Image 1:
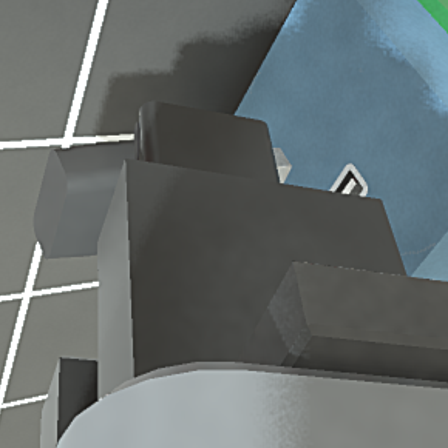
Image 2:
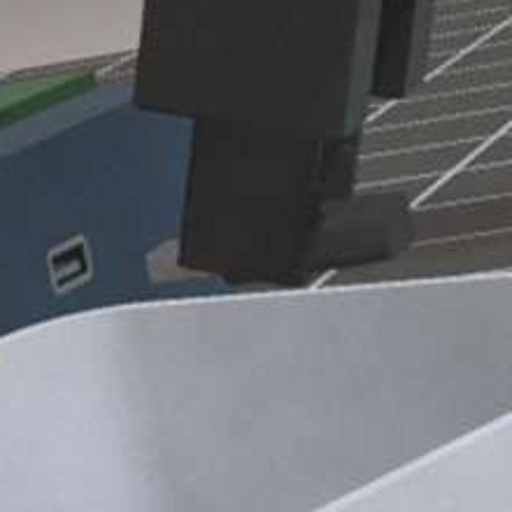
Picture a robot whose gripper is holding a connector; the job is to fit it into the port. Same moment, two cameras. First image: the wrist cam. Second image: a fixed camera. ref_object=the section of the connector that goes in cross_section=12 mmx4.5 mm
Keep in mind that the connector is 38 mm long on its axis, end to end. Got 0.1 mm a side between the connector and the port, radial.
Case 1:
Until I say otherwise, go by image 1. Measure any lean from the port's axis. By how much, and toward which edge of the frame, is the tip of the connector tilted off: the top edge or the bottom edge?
5° toward the top edge

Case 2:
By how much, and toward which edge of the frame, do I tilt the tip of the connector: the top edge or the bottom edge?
5° toward the bottom edge

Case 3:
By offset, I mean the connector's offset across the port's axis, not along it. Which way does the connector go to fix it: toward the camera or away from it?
Away from the camera, 2.5 mm.

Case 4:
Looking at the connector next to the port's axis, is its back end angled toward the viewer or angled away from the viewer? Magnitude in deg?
4° away

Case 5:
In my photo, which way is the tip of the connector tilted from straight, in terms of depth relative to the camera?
Toward the camera
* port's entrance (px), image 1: (339, 203)
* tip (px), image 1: (273, 182)
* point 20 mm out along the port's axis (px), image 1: (247, 205)
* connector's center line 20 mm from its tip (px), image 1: (162, 194)
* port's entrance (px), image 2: (69, 264)
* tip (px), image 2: (158, 262)
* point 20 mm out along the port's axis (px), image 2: (189, 248)
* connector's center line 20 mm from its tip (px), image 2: (284, 242)
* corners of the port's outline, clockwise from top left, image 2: (50, 257), (82, 241), (89, 271), (56, 288)
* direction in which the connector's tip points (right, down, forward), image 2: [-0.95, 0.15, 0.28]
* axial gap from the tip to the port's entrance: 16.5 mm
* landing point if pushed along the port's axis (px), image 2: (59, 276)
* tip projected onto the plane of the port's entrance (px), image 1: (349, 182)

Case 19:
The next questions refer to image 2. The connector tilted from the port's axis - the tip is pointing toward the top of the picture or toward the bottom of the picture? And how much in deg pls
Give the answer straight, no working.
1° down
